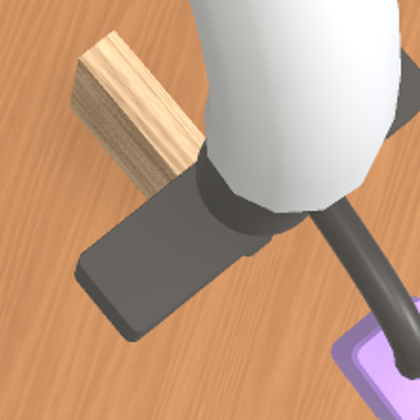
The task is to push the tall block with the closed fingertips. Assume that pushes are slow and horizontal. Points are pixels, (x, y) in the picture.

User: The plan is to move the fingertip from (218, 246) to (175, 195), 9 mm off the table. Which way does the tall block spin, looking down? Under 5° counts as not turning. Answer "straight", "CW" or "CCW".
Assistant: straight
